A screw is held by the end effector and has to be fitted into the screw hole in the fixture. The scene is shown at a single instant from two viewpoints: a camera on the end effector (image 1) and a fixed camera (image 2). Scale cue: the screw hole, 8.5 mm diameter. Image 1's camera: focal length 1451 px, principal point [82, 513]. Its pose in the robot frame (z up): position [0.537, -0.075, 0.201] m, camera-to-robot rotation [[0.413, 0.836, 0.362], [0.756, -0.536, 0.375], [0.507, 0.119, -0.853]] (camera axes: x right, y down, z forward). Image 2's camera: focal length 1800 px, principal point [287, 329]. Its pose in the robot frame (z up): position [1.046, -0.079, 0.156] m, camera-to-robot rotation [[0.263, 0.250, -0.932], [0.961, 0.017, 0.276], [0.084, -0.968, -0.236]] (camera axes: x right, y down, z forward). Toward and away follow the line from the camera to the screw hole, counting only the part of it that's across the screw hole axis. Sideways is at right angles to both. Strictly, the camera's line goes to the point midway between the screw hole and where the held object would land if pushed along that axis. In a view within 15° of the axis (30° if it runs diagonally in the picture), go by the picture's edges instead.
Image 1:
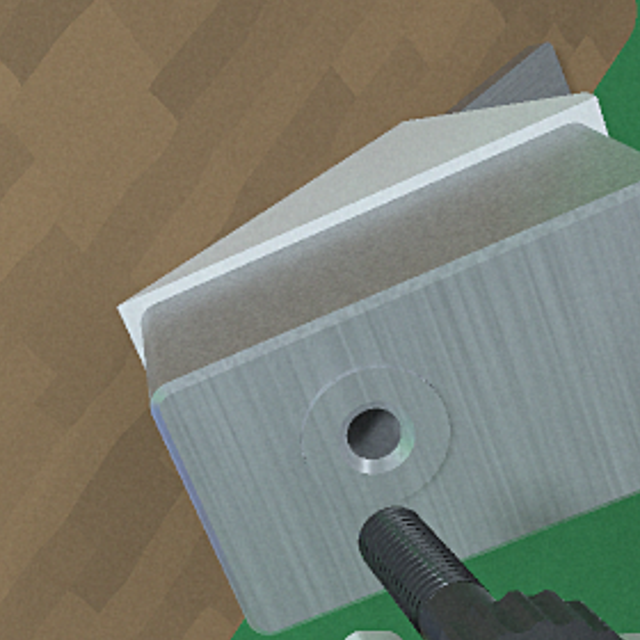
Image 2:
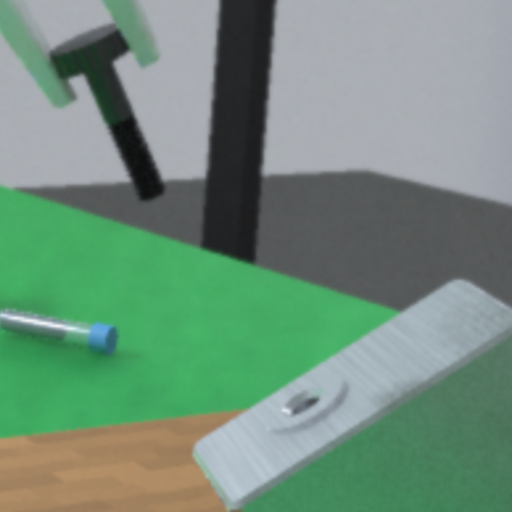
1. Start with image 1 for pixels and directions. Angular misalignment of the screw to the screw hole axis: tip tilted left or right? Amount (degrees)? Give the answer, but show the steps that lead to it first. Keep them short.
Tip at [390, 537]
20 mm back along its center line: [453, 612]
If it were straight, that would be at [429, 621]
The difference has a component of 25.6 px right
At about 10.24 px/mm, that's 25.6 / 10.24 = 2.5 mm
Its rear end leans asin(2.5 / 20) = 7° that way, so its tip points left
Answer: Left, 7 deg

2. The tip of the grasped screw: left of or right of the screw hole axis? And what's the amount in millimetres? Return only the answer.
Left, 3.9 mm

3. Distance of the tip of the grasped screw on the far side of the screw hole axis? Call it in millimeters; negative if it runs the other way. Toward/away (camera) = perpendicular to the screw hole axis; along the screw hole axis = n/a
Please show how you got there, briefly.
Image 1: tip at [390, 537], screw hole at [376, 438]
Image 2: tip at [153, 195], screw hole at [302, 401]
Let g be the gap along the axis, d the offset away from image 1's camera, and s the offset to the right in image 1
s ≈ -3.9 mm
In image 1 it looks 10.7 mm out along the axis: 0.4 g + 0.92 d + 0.02 s = 10.7
In image 2 it looks 62.7 mm out along the axis: 0.92 g - 0.38 d + 0.06 s = 62.7
Solving: g = 62.1 mm, d = -15.3 mm
Answer: -15.3
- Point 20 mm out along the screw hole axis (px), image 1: [401, 487]
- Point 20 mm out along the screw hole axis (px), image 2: [264, 337]
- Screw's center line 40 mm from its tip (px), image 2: [89, 47]
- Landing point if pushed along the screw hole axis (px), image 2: [271, 395]
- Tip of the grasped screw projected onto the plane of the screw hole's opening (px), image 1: [312, 367]
